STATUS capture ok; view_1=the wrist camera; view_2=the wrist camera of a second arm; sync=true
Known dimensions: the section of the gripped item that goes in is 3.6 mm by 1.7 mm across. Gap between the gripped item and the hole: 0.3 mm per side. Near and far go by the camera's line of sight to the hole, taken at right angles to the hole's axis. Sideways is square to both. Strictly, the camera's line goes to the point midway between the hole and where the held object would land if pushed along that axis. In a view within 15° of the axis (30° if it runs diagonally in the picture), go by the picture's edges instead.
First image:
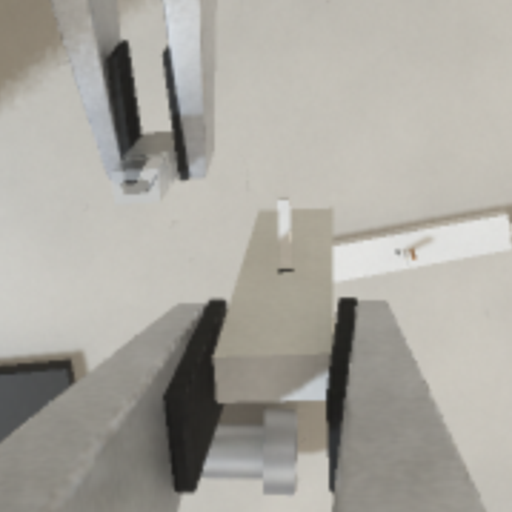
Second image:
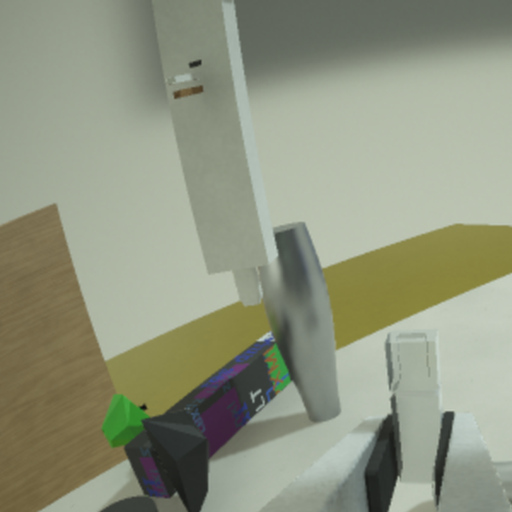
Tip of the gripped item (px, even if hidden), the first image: [298, 213]
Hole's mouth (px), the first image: [135, 186]
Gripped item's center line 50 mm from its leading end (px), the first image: [280, 333]
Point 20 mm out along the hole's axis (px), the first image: [101, 233]
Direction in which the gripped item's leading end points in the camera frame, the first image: [-0.05, -0.38, 0.92]
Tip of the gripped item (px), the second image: [252, 303]
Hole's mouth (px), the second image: [411, 335]
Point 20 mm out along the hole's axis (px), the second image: [402, 193]
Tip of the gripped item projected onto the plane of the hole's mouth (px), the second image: [258, 336]
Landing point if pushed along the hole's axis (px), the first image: [300, 201]

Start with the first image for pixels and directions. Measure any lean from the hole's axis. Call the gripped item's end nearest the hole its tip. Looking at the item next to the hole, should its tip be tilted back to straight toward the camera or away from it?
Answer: Its tip should be tilted back toward the camera.

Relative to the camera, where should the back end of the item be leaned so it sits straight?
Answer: Away from the camera

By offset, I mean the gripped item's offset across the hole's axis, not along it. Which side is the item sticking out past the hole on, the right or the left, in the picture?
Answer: right

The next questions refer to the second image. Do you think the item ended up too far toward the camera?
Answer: No
